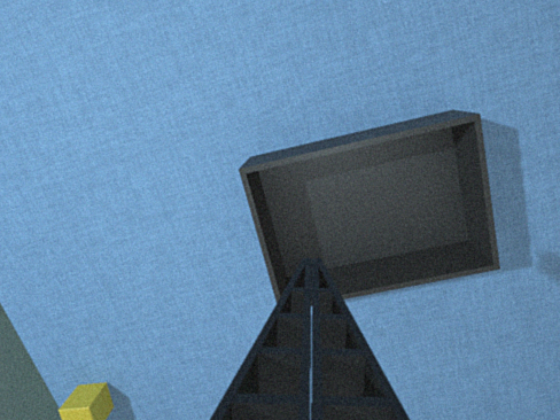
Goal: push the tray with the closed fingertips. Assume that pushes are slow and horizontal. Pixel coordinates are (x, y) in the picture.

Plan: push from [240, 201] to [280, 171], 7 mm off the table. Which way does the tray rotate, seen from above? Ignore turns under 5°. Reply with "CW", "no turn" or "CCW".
CW
